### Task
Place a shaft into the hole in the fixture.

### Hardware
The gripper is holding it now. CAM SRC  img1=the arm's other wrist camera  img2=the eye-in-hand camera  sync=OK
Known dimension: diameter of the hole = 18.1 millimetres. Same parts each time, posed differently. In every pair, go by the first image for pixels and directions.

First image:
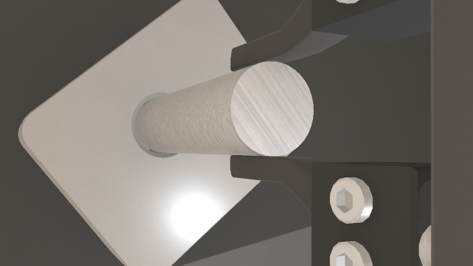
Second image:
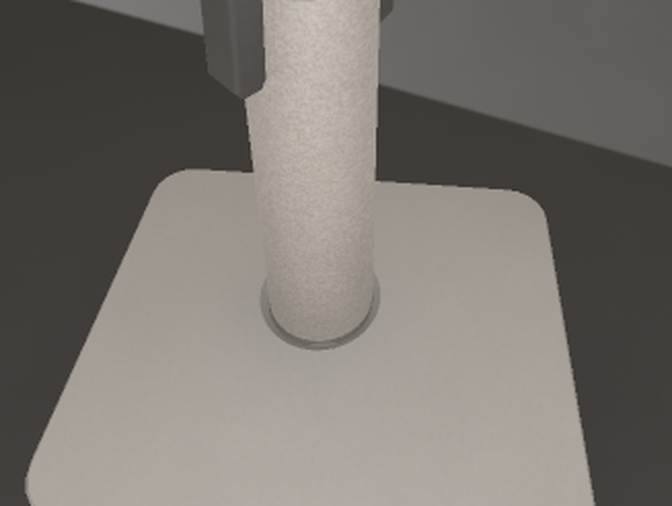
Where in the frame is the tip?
(163, 124)
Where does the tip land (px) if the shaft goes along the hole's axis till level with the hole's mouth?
(163, 124)
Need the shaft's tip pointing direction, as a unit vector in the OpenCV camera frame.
[-0.33, 0.01, 0.94]

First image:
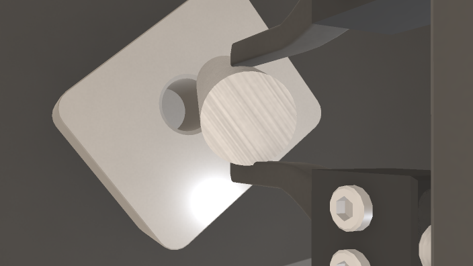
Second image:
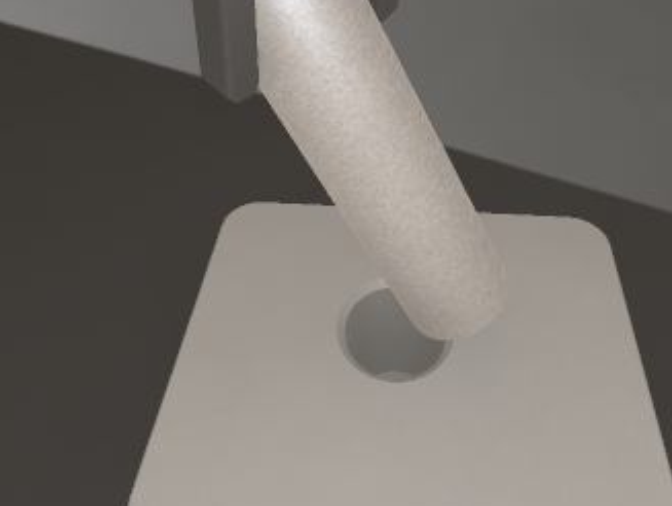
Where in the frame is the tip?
(223, 83)
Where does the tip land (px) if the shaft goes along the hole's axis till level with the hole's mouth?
(210, 87)
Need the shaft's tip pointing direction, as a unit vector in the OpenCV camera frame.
[0.05, -0.23, 0.97]

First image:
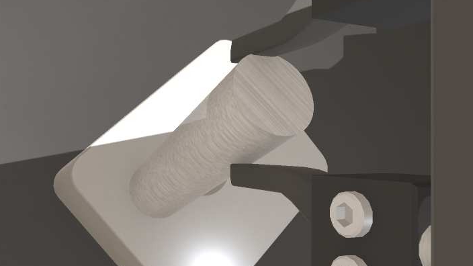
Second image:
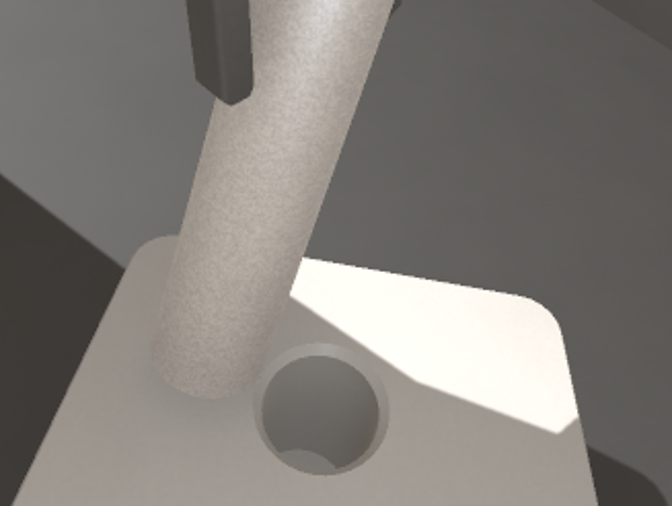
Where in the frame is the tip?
(157, 190)
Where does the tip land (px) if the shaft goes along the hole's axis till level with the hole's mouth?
(154, 190)
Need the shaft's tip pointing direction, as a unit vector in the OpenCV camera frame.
[-0.37, 0.38, 0.85]

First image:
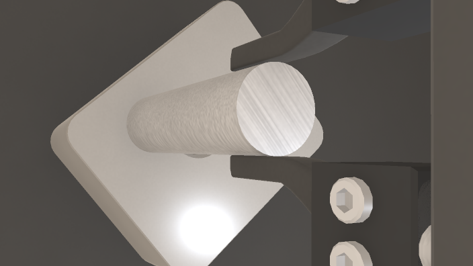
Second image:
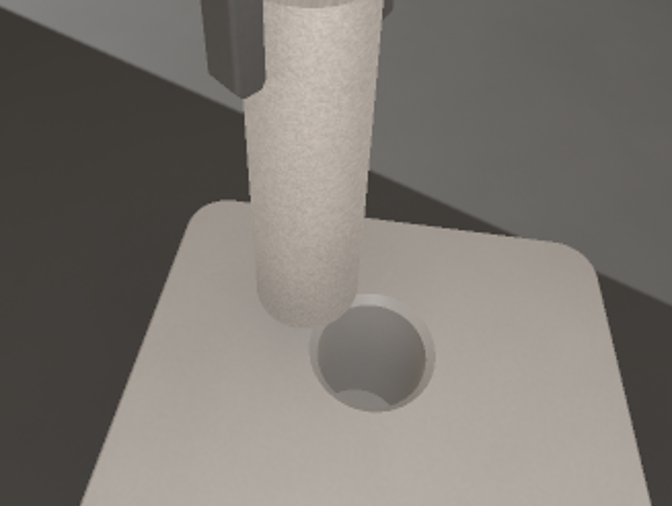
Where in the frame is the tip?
(153, 124)
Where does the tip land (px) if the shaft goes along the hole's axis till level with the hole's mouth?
(152, 124)
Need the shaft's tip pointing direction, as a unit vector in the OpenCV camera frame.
[-0.39, 0.01, 0.92]

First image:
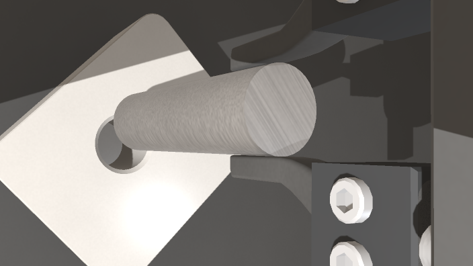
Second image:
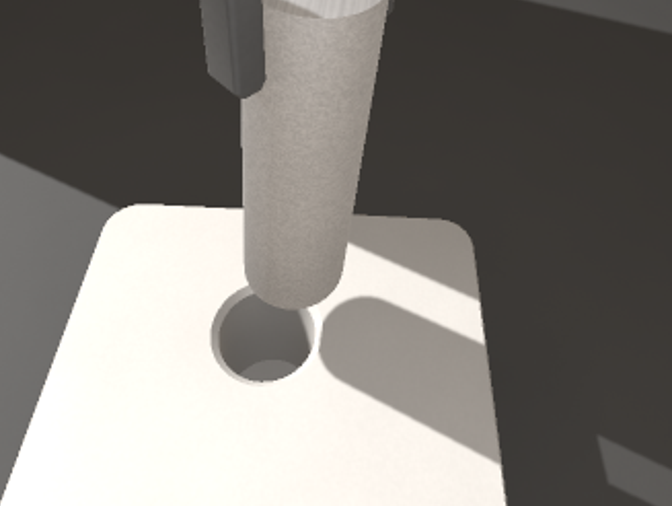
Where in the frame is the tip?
(140, 121)
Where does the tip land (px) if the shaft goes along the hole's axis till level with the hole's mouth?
(124, 123)
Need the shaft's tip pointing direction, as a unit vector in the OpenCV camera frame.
[-0.47, 0.00, 0.88]
